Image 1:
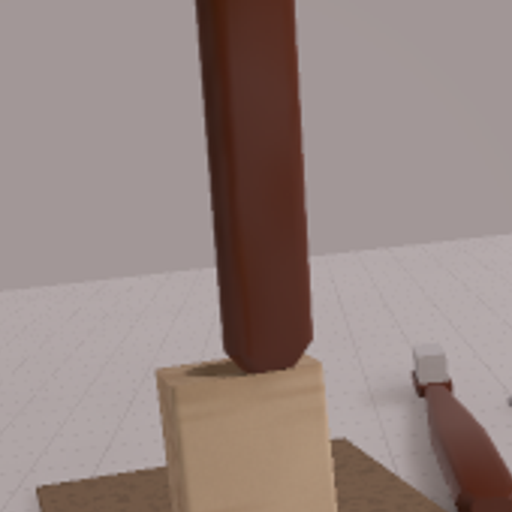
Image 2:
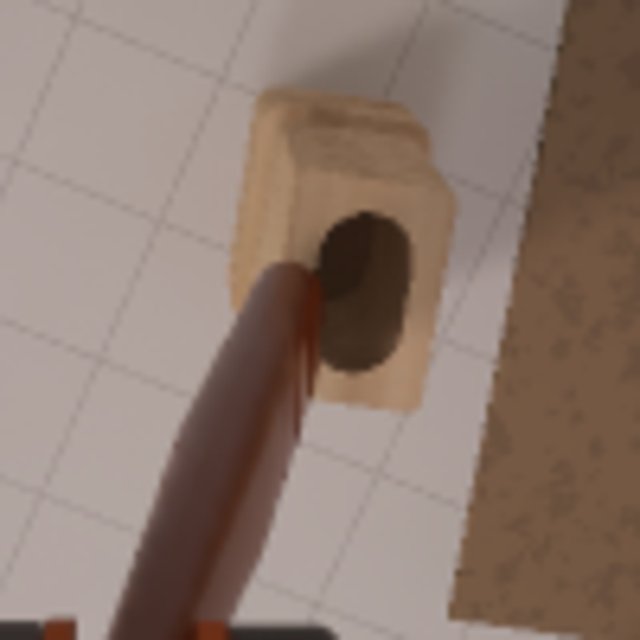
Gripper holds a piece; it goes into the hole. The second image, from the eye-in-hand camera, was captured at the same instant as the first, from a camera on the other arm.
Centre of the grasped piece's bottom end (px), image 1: (269, 366)
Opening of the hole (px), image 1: (236, 366)
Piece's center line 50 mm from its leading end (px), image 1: (249, 59)
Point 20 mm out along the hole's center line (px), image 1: (222, 250)
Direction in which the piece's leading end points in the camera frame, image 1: [0.09, 0.94, 0.33]
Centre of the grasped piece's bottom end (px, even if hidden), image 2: (289, 321)
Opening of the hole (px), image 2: (360, 293)
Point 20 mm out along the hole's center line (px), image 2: (379, 339)
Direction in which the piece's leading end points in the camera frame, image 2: [0.14, -0.19, 0.97]
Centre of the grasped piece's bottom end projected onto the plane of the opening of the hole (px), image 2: (289, 320)
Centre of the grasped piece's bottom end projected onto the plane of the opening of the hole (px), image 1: (270, 369)
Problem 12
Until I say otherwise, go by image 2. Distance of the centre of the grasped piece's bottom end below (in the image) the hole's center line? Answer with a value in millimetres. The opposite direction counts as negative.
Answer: 3.0
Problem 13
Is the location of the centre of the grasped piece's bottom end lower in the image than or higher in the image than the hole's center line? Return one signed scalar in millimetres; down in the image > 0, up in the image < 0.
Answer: 3.0
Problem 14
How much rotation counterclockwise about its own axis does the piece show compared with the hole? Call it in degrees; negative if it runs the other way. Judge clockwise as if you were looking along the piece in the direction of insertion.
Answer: 8
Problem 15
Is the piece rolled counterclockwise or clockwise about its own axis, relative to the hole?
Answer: Counterclockwise
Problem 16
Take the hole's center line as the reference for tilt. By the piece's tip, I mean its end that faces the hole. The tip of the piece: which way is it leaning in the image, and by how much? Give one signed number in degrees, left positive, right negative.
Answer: -9°
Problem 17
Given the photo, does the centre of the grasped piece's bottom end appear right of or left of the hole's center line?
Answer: Left
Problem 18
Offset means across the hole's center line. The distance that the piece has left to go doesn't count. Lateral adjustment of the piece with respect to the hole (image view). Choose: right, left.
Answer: Right
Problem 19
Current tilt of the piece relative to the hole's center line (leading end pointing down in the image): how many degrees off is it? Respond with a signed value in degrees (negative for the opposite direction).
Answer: 1
